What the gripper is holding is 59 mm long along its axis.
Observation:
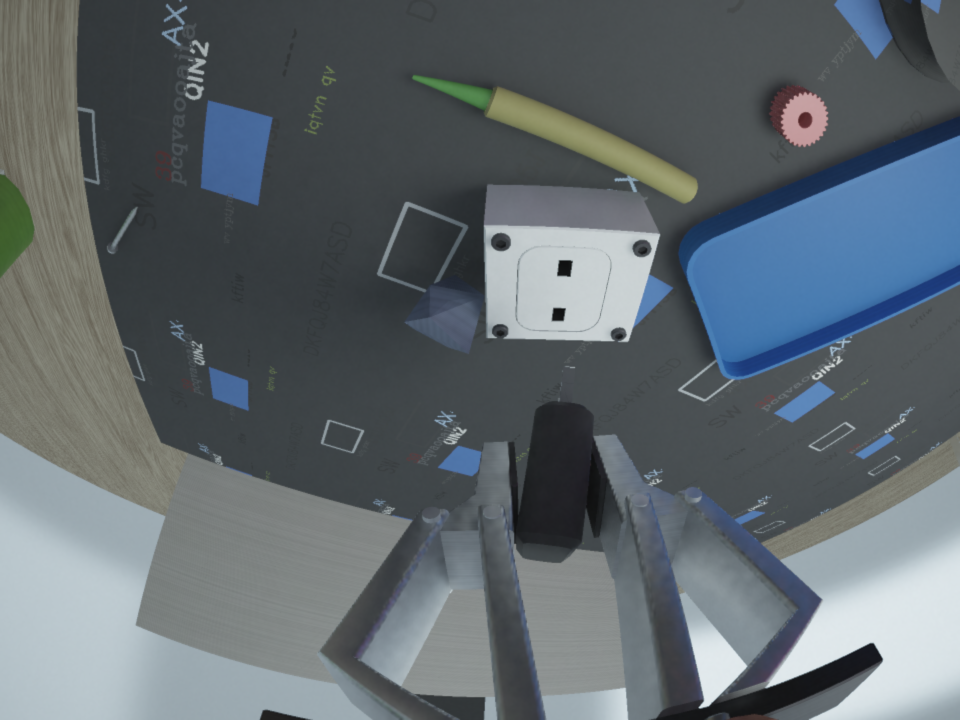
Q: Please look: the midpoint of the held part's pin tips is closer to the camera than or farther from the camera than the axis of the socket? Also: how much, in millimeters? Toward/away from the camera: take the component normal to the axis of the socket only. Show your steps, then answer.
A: Tip at (565, 387), socket at (561, 292)
Gap along the axis ≈ 25.1 mm
Pushed straight in, it lands at (561, 335)
Its miss has a component of 42.9 px farther from the camera
Scale that way ≈ 1.9 px/mm
Offset = 42.9 / 1.9 = 22.6 mm
So: Farther, 22.6 mm
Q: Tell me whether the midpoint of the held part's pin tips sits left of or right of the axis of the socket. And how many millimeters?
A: Left, 2.0 mm
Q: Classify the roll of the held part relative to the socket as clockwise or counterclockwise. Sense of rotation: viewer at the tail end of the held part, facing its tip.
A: Counterclockwise
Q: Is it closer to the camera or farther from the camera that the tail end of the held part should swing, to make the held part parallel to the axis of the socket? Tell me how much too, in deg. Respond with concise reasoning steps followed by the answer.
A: If it were straight, the held part would be seen about 54° from end-on
It's seen about 60° from end-on
Its tail end leans 60 - 54 = 6° farther from the camera, so its tip points closer to the camera
So: Closer, 6°
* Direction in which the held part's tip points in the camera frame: [0.19, -0.83, 0.52]
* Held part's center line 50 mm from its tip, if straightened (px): (574, 521)
